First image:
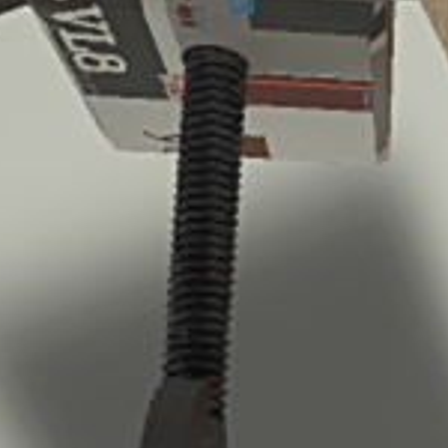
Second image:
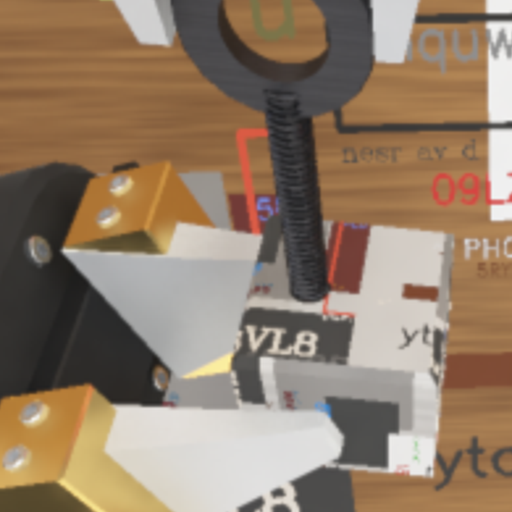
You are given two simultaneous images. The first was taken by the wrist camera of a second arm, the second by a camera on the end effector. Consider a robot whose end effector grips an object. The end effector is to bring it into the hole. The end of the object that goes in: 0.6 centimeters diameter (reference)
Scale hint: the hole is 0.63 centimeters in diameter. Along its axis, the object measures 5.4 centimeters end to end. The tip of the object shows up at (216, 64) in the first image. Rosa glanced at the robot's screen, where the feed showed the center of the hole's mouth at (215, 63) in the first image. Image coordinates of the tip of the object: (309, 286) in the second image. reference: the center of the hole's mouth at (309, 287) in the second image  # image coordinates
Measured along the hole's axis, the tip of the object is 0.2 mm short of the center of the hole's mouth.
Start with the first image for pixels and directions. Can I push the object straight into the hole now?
Yes. It's lined up and straight, so guide it straight in.
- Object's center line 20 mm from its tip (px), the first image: (202, 266)
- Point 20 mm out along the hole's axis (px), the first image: (201, 265)
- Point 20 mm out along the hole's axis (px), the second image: (297, 182)
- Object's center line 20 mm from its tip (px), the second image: (296, 180)
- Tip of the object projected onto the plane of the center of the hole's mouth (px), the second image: (309, 287)
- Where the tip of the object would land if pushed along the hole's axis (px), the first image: (216, 63)
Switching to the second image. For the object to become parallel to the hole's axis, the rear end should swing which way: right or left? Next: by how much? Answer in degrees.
0.2° right
